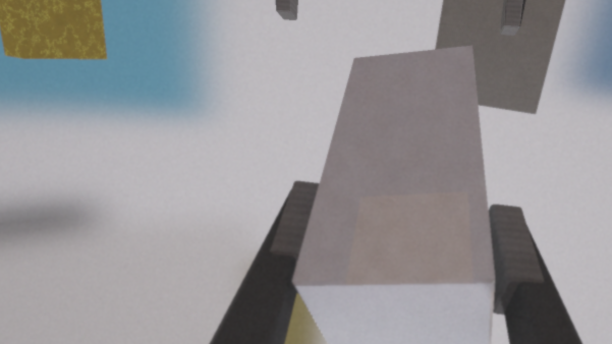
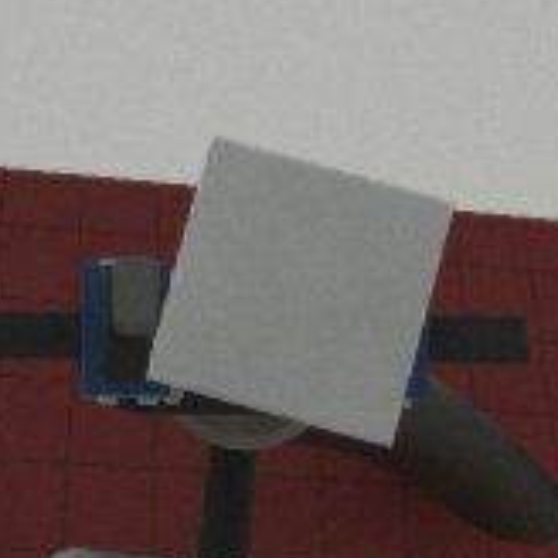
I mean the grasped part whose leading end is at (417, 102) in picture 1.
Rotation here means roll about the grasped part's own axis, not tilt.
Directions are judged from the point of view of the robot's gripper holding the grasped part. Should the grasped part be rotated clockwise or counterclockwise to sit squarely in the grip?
Clockwise
